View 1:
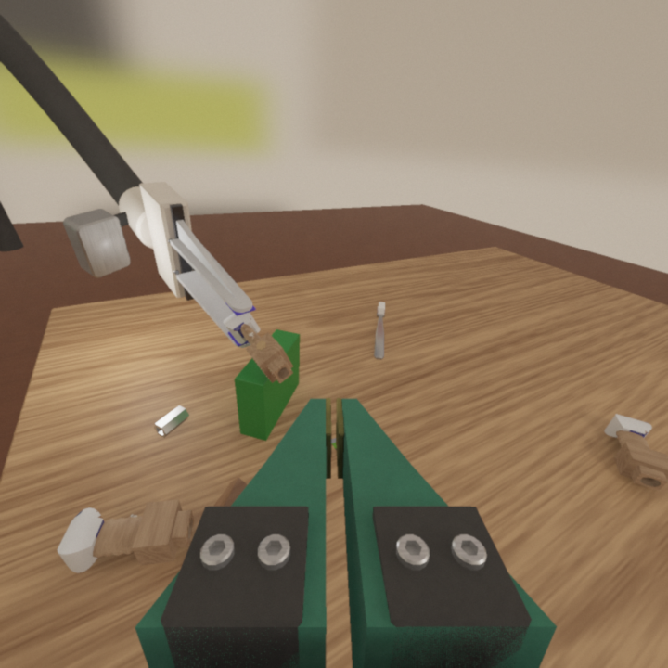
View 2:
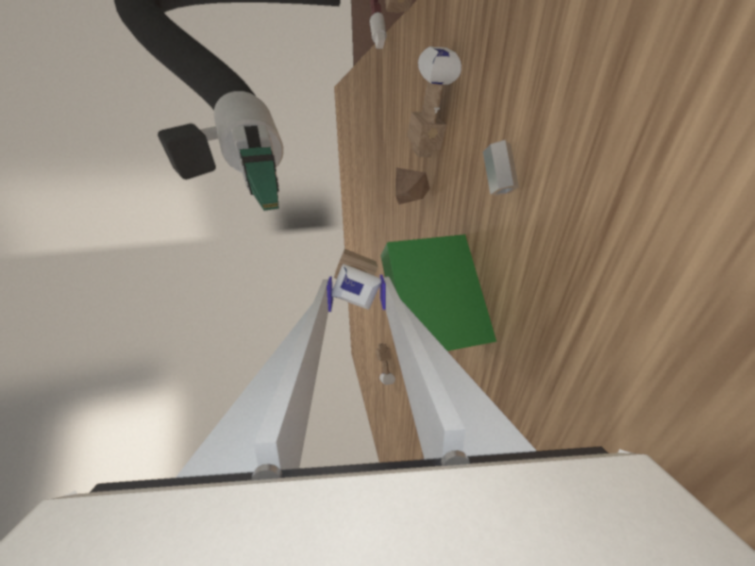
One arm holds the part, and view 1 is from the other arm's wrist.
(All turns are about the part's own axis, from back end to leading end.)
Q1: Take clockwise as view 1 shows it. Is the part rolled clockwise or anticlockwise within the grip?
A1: anticlockwise
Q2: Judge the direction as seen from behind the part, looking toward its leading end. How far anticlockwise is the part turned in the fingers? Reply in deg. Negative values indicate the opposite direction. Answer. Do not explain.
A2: -24
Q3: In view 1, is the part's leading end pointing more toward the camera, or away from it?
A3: toward
